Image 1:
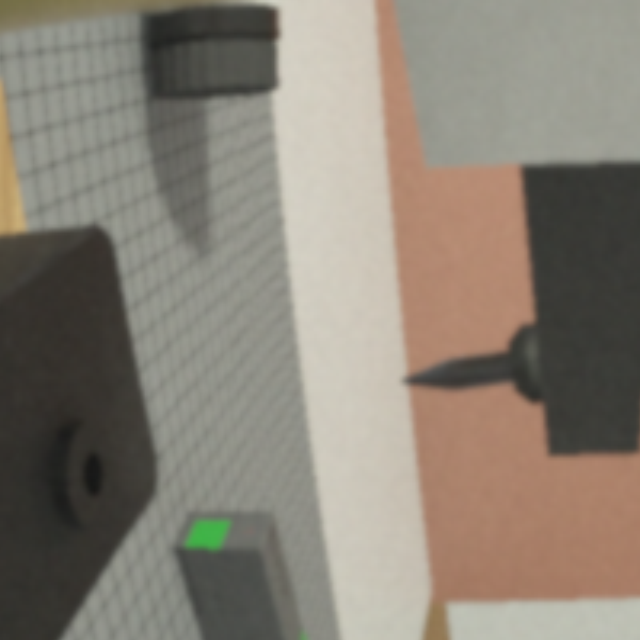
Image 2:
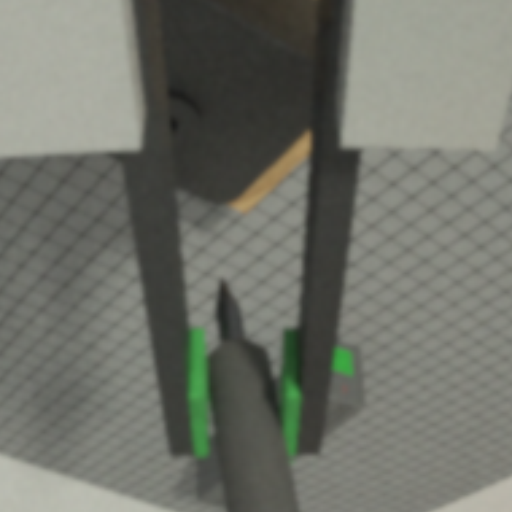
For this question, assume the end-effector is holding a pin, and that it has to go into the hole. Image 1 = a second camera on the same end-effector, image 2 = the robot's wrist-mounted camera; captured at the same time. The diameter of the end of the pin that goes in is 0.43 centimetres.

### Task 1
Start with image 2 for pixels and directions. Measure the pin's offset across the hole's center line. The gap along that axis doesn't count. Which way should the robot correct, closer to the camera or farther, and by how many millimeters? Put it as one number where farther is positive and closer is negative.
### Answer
+2.3 mm

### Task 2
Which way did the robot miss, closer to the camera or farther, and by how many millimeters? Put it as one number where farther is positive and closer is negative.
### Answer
-2.3 mm

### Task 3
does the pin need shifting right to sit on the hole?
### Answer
no

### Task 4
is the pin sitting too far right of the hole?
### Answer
yes

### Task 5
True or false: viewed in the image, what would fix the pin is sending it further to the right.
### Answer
False

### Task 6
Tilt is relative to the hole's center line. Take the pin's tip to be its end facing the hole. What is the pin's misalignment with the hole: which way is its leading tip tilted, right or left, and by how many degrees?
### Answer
Left, 8 degrees

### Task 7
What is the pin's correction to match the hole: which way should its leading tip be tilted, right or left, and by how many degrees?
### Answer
Right, 8 degrees

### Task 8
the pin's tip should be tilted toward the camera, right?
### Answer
no

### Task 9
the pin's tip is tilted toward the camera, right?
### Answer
yes
